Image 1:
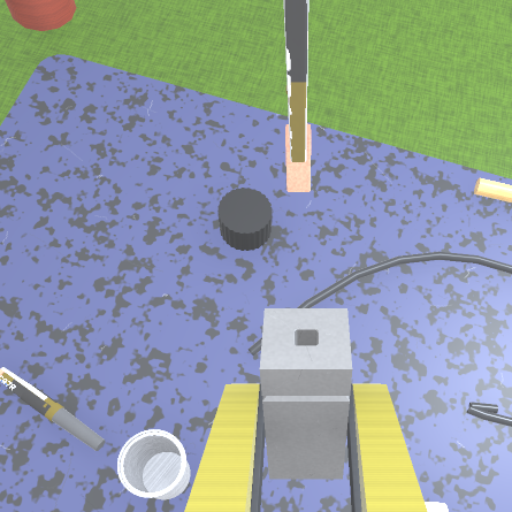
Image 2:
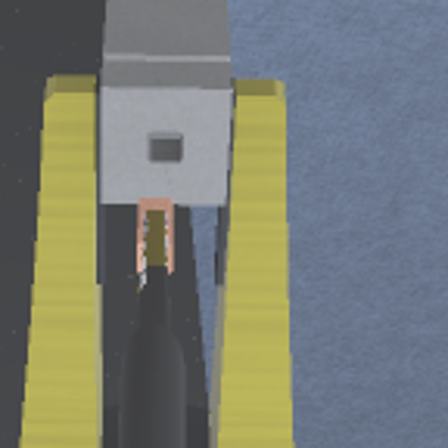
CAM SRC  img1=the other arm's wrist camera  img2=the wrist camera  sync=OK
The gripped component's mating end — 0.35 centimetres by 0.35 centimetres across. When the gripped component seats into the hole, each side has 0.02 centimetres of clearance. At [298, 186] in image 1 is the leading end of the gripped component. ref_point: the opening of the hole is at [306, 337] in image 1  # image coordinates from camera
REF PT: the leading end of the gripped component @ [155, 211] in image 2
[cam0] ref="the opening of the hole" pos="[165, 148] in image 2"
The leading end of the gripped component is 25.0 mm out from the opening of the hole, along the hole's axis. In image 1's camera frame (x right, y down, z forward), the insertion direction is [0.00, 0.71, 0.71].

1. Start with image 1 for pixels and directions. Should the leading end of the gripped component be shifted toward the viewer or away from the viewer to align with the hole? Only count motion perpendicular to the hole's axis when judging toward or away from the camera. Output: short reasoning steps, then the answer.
Image 1: tip at [298, 186], hole at [306, 337]
Image 2: tip at [155, 211], hole at [165, 148]
Let g be the gap along the axis, d the offset away from image 1's camera, and s the offset to the right in image 1
s ≈ -1.0 mm
In image 1 it looks 22.5 mm out along the axis: 0.72 g + 0.7 d + 0.01 s = 22.5
In image 2 it looks 6.4 mm out along the axis: 0.49 g - 0.87 d + 0.01 s = 6.4
Solving: g = 24.8 mm, d = 6.6 mm
=> Toward

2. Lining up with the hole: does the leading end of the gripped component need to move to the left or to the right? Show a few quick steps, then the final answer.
Tip at [298, 186], hole at [306, 337]
Gap along the axis ≈ 25.0 mm
Pushed straight in, it lands at [300, 311]
Its miss has a component of 5.7 px to the left
Scale that way ≈ 5.63 px/mm
Offset = 5.7 / 5.63 = 1.0 mm
=> Right
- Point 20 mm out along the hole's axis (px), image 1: [306, 239]
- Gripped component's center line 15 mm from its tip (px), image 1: [297, 81]
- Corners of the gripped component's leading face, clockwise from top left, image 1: [287, 180], [310, 180], [310, 192], [286, 192]
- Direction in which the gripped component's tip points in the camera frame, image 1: [0.00, 0.71, 0.71]
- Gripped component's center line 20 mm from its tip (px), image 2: [153, 324]
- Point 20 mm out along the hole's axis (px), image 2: [164, 240]
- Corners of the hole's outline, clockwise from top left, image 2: [148, 132], [182, 132], [181, 163], [147, 163]
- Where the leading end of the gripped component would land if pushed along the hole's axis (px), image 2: [157, 96]
